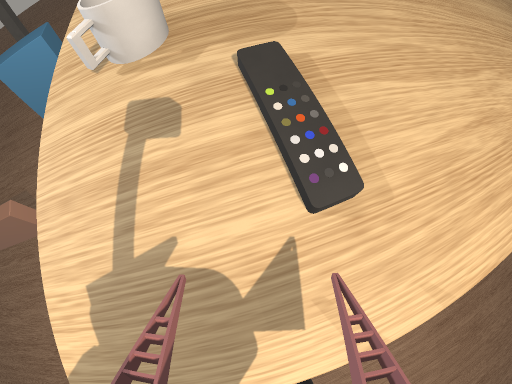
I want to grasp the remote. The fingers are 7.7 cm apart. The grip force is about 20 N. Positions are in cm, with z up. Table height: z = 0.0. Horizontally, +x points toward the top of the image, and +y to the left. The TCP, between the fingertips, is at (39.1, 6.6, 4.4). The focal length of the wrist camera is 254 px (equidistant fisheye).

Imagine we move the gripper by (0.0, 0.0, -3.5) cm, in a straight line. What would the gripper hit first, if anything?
Nothing
